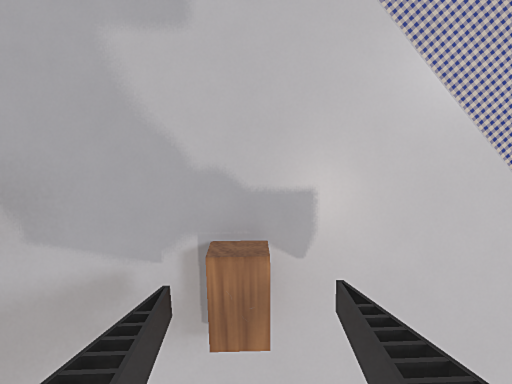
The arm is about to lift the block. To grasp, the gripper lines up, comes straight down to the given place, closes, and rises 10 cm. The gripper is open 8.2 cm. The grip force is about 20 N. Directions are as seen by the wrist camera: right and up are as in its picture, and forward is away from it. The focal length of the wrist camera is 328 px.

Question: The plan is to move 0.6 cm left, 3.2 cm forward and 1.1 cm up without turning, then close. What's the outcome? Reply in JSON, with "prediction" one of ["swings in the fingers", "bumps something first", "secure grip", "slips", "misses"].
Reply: {"prediction": "secure grip"}
